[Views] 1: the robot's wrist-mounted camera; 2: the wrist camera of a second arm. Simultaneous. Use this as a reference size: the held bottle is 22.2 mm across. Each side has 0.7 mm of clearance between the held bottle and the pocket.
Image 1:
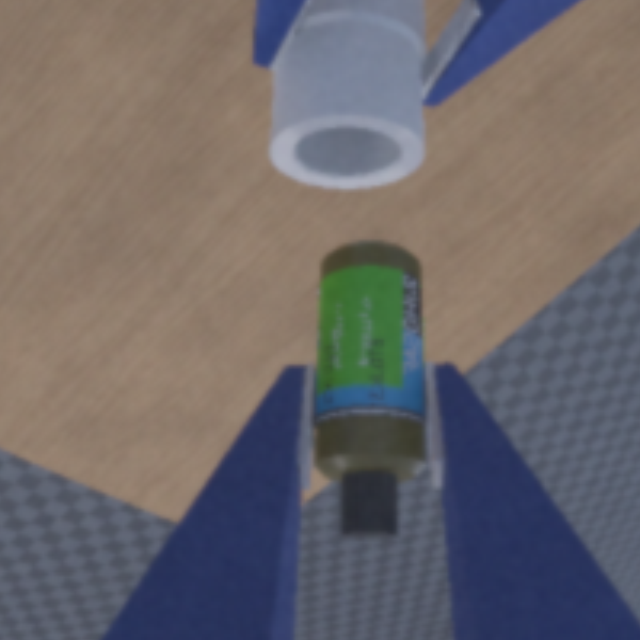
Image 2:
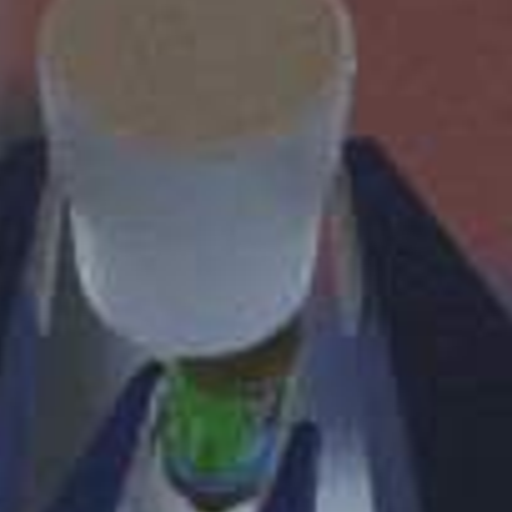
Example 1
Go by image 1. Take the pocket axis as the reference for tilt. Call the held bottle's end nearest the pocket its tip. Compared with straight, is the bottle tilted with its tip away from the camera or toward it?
It's tilted with its tip away from the camera.
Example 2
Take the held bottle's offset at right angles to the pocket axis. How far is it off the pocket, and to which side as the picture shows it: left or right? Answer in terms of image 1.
5 mm to the right
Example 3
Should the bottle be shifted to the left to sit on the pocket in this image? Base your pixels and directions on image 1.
Yes
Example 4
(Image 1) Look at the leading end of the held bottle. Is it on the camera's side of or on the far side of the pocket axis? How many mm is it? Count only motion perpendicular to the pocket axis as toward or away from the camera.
5 mm to the far side
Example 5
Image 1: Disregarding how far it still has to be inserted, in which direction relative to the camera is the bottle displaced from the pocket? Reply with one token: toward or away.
away
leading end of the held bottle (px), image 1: [370, 259]
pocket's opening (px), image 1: [347, 154]
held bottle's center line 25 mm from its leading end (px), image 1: [370, 367]
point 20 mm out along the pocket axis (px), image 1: [346, 237]
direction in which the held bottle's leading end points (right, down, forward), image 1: [0.00, -0.93, 0.37]
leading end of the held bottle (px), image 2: [238, 319]
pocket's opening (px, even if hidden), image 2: [195, 254]
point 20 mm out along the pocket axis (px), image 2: [195, 323]
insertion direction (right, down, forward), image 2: [0.00, -0.63, -0.77]
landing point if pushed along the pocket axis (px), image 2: [243, 238]
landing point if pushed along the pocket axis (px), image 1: [370, 165]
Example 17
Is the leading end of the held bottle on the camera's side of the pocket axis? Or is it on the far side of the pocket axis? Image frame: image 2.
far side
